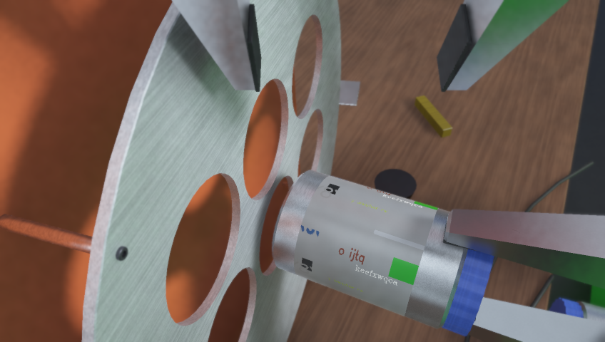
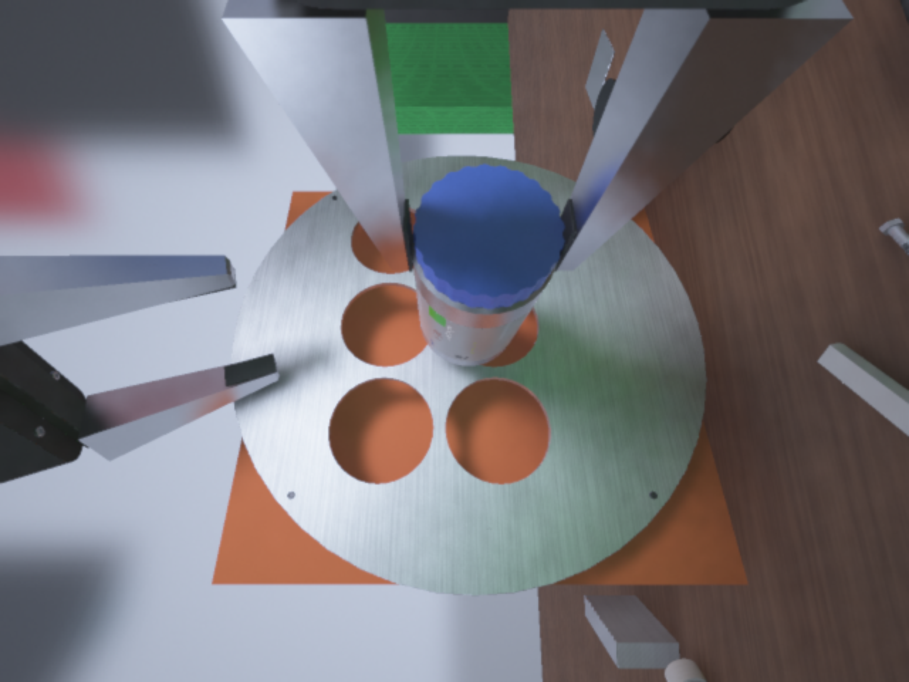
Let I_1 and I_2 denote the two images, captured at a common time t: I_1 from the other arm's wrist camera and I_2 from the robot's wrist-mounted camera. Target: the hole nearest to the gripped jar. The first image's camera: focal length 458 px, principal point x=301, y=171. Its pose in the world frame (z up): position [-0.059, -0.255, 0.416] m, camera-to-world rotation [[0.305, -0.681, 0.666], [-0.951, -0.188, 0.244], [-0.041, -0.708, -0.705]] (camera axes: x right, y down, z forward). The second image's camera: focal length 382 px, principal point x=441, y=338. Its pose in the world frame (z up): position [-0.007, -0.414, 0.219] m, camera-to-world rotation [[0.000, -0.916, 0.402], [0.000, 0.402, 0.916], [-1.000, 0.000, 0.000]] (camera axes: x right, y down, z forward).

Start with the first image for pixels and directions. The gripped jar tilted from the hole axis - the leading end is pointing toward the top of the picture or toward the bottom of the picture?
up

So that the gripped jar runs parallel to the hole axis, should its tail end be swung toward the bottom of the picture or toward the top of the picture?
up

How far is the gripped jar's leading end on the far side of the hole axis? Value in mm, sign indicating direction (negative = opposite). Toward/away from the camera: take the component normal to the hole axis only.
-18

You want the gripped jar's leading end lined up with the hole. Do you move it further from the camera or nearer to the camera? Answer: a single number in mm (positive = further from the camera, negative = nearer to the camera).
+18

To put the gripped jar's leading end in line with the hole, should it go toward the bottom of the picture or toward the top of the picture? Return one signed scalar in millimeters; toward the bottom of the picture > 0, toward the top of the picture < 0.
+7

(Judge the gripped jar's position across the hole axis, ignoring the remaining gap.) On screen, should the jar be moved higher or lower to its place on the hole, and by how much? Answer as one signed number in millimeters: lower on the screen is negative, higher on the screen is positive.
-7 mm

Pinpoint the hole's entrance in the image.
x=278, y=225

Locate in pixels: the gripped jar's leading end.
x=294, y=218

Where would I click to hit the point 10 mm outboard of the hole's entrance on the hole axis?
x=293, y=228

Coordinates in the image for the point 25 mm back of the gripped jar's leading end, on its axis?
x=332, y=231

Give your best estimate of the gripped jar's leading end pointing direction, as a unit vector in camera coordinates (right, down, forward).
[-0.91, -0.28, 0.31]

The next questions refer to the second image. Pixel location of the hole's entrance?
x=491, y=322

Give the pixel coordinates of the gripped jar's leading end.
x=467, y=321

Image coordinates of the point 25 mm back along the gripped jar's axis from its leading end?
x=470, y=307

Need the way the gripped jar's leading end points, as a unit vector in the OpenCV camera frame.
[-0.01, 0.29, 0.96]

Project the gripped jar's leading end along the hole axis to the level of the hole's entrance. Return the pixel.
x=466, y=329

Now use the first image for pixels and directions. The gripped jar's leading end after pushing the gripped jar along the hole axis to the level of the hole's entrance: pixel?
x=273, y=213
